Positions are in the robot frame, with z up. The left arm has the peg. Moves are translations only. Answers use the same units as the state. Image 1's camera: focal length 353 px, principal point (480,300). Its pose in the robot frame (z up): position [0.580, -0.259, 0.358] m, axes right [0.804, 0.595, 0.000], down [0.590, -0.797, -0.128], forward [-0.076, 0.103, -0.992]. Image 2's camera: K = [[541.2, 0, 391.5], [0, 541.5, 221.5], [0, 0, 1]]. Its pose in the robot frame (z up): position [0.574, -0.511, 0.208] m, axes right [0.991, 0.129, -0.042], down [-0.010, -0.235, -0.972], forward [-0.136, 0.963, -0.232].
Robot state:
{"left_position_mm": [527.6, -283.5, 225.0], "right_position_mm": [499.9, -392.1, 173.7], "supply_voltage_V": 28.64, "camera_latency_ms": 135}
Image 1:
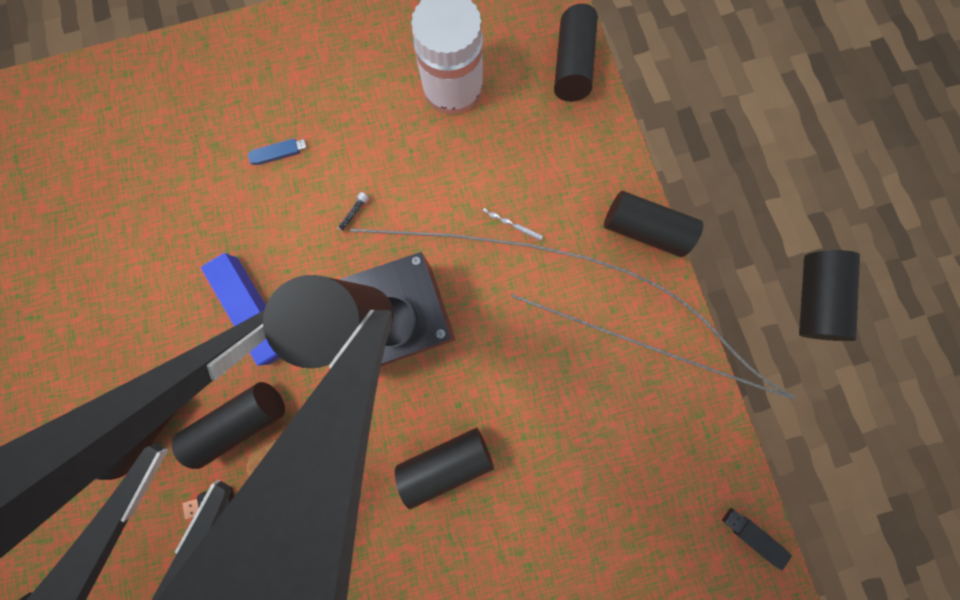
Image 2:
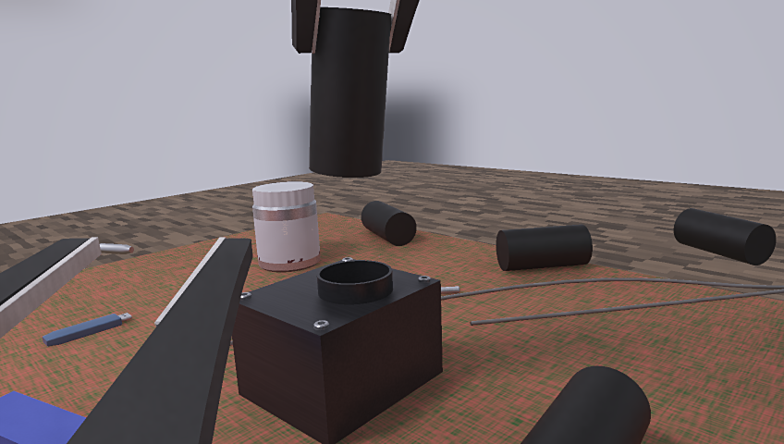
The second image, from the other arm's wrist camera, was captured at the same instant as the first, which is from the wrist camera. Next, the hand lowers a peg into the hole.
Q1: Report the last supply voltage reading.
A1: 28.64 V
